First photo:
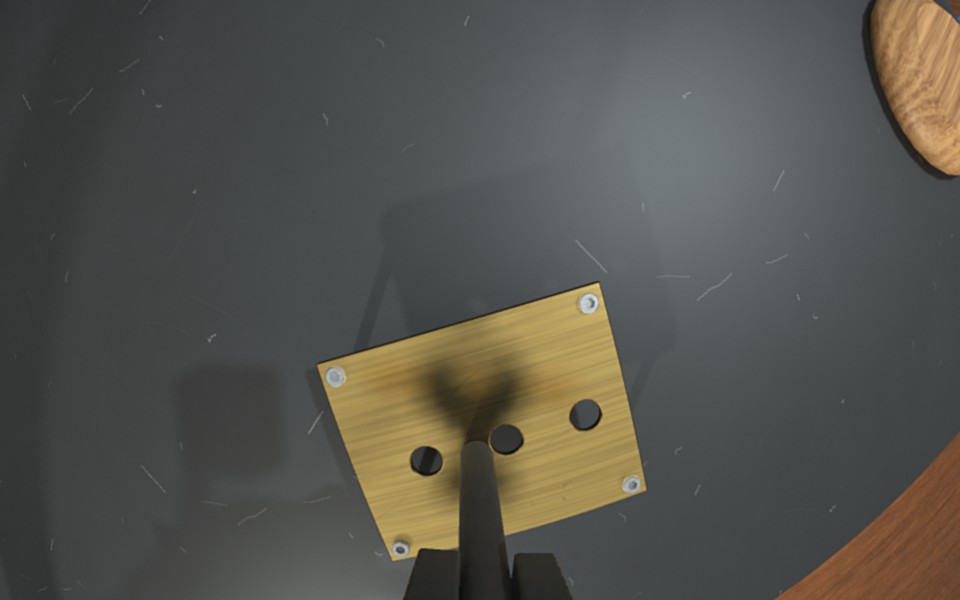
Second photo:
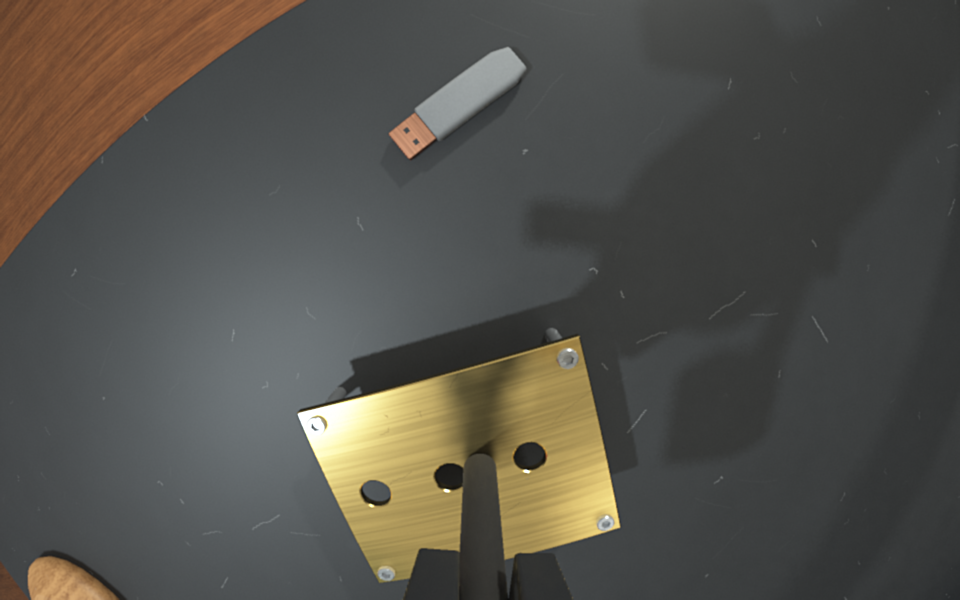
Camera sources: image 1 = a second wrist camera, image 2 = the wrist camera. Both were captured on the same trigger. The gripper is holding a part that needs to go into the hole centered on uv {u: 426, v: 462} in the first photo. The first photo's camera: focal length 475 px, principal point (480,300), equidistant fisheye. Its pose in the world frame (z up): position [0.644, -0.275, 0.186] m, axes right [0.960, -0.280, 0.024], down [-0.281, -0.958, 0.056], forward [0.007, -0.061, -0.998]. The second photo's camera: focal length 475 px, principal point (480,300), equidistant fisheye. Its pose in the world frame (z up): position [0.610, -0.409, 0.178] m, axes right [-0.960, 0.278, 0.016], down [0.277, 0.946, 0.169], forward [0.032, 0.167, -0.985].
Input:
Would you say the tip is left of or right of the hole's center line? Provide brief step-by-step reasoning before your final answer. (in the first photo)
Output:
Tip at (476,455), hole at (426,462)
Gap along the axis ≈ 1.6 mm
Pushed straight in, it lands at (476,454)
Its miss has a component of 49.1 px right
Scale that way ≈ 3.07 px/mm
Offset = 49.1 / 3.07 = 16.0 mm
=> Right

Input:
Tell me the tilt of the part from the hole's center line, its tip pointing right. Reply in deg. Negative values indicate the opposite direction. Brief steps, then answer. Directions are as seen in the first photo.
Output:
Tip at (476,455)
50 mm back along its center line: (482,544)
If it were straight, that would be at (480,536)
The difference has a component of 2.5 px right
At about 4.43 px/mm, that's 2.5 / 4.43 = 0.6 mm
Its rear end leans asin(0.6 / 50) = 1° that way, so its tip points left
=> -1

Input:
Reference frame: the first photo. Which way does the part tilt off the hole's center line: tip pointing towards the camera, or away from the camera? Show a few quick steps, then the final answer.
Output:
If it were straight, the part would be seen about 22° from end-on
It's seen about 25° from end-on
Its rear end leans 25 - 22 = 3° away from the camera, so its tip points towards the camera
=> Towards

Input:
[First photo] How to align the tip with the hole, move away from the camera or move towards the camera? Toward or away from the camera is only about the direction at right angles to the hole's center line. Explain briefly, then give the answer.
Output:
The first photo: tip at (476,455), hole at (426,462)
The second photo: tip at (479,468), hole at (529,457)
Let g be the gap along the axis, d the offset away from the first photo's camera, and s the offset to the right in the first photo
s ≈ 16.0 mm
In the first photo it looks -5.3 mm out along the axis: 0.4 g + 0.91 d - 0.12 s = -5.3
In the second photo it looks -0.1 mm out along the axis: 0.49 g - 0.82 d - 0.29 s = -0.1
Solving: g = 1.8 mm, d = -4.5 mm
=> Away
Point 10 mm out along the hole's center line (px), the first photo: (423,474)
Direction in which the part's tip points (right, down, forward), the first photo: [-0.03, -0.10, 0.99]
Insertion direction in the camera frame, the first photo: [-0.02, -0.06, 1.00]
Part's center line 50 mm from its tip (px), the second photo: (481,563)
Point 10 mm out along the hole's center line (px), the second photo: (533,472)
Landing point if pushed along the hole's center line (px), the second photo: (479,465)
